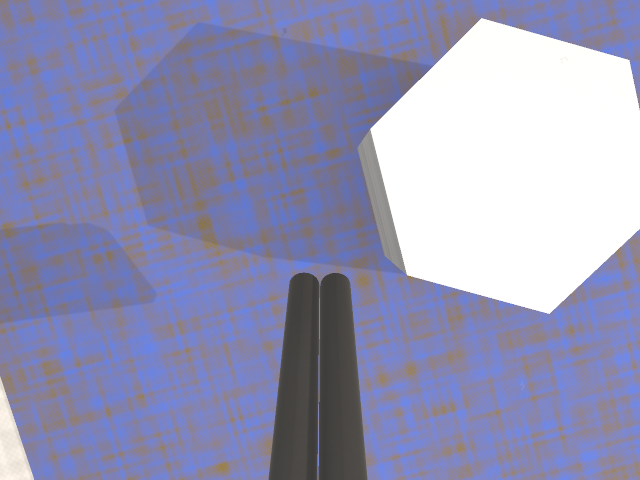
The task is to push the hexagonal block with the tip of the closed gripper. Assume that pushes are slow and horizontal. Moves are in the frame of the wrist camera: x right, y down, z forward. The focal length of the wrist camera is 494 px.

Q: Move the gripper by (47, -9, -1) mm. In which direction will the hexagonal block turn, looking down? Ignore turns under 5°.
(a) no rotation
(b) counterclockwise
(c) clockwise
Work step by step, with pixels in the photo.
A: The push goes from (319, 310) to (520, 271).
In the photo, it goes mostly right.
The center of mass is at (486, 174). Projected to the push's height, it's at (507, 170).
The push's line passes below the center of mass.
Pushing right, below the center of mass, turns it counterclockwise.
Answer: b

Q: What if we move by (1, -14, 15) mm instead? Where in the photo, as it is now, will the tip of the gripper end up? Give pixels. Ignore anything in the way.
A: (323, 249)

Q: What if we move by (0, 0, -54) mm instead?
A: (319, 373)

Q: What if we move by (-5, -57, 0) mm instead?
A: (296, 64)
